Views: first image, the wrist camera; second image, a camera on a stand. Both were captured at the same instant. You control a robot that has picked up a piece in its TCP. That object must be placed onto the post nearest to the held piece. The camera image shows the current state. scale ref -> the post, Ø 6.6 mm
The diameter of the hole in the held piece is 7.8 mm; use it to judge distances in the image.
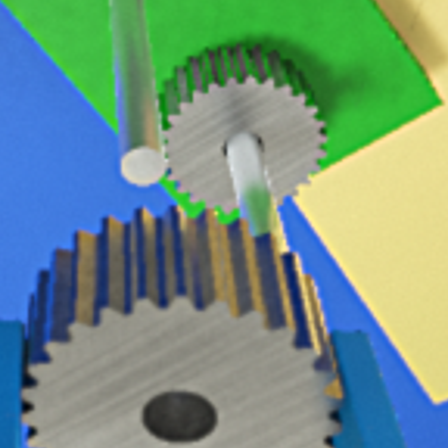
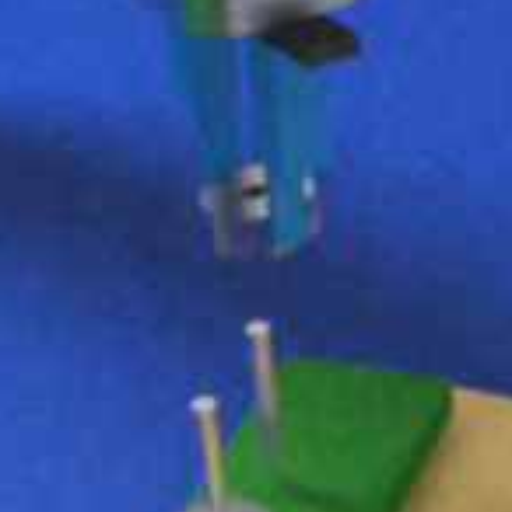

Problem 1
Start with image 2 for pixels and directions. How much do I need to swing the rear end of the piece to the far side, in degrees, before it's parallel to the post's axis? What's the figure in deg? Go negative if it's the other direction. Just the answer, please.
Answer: -1
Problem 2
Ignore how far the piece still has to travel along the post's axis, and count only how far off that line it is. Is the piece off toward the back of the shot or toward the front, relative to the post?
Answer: Toward the back
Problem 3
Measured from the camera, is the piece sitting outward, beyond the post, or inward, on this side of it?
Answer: Outward
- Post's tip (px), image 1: (143, 166)
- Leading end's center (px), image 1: (172, 318)
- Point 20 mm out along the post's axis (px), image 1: (153, 268)
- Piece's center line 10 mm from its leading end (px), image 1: (177, 394)
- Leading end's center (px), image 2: (262, 230)
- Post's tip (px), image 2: (258, 328)
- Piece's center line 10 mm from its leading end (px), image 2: (257, 199)
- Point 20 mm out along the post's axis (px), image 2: (251, 270)
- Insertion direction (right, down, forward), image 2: [0.03, 0.84, 0.54]
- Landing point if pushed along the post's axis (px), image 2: (273, 324)
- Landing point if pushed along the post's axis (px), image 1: (152, 141)
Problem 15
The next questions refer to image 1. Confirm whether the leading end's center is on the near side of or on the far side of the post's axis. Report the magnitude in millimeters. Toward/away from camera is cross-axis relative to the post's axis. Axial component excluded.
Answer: 4.3 mm to the near side
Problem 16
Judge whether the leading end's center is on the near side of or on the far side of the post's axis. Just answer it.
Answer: Near side
